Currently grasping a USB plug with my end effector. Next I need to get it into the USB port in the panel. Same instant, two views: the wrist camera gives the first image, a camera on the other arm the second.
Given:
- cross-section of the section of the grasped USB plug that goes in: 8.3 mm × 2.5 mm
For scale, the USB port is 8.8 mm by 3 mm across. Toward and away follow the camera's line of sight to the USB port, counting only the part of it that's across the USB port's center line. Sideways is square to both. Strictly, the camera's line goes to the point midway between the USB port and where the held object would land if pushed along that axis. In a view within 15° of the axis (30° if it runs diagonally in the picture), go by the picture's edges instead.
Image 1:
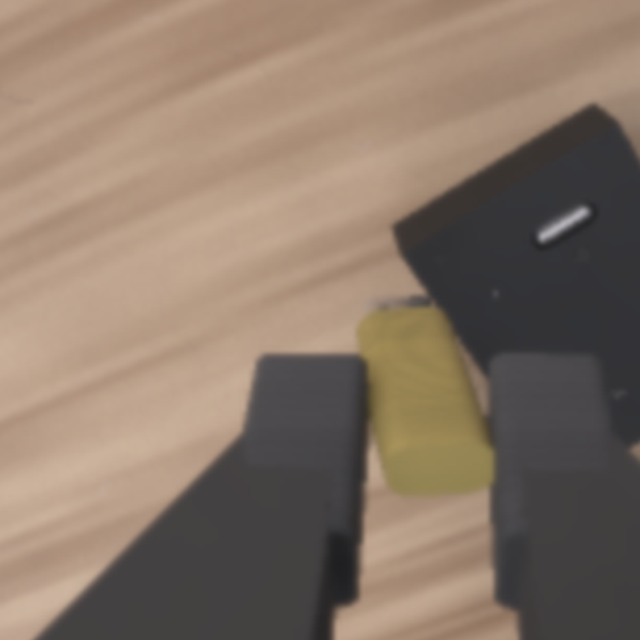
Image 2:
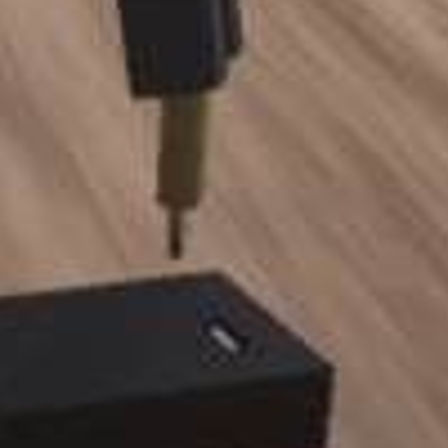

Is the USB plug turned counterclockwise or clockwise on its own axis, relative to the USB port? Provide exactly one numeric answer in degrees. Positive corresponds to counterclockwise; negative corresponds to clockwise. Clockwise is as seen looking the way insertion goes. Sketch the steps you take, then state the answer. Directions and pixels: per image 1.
Across its tip, its midline runs from (362, 307) to (430, 303)
Matched to the USB port, that would run from (367, 323) to (425, 287)
So it's rolled about 32° clockwise
Answer: -32
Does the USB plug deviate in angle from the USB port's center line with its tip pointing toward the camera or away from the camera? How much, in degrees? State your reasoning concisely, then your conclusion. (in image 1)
If it were straight, the USB plug would be seen about 24° from end-on
It's seen about 24° from end-on
Its rear end leans 24 - 24 = 0°
Answer: 0°
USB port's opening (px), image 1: (565, 226)
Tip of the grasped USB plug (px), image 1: (396, 305)
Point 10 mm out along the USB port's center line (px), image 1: (586, 255)
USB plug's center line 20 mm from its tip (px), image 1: (417, 380)
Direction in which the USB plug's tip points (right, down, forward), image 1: [-0.11, -0.52, 0.85]
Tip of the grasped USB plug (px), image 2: (176, 248)
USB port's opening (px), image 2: (227, 334)
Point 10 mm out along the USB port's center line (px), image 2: (233, 256)
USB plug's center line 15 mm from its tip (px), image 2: (184, 136)
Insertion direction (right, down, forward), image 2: [-0.04, 0.91, 0.41]
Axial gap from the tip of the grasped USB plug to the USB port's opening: 2.0 mm
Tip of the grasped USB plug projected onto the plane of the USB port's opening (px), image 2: (175, 263)
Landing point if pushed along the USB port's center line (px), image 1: (394, 299)
